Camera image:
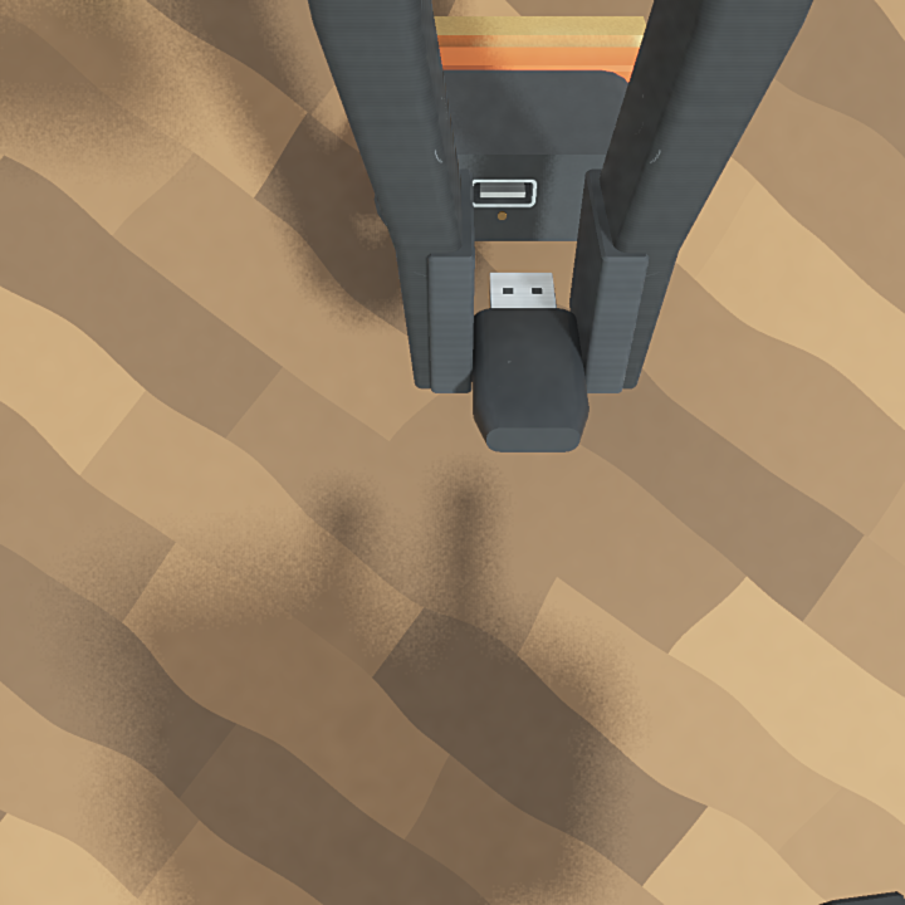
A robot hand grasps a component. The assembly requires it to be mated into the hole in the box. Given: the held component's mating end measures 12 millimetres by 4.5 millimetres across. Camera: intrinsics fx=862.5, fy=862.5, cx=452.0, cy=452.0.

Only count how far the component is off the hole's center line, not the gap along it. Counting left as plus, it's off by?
-2 mm
